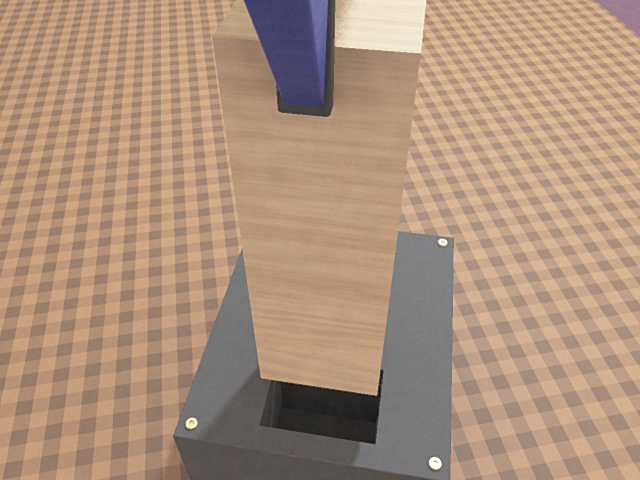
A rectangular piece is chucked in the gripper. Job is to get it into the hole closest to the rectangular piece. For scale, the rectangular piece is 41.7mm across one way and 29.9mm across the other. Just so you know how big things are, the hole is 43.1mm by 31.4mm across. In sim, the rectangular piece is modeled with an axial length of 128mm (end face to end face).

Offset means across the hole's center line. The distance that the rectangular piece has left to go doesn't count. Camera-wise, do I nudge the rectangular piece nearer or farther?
nearer
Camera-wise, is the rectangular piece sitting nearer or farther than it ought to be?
farther
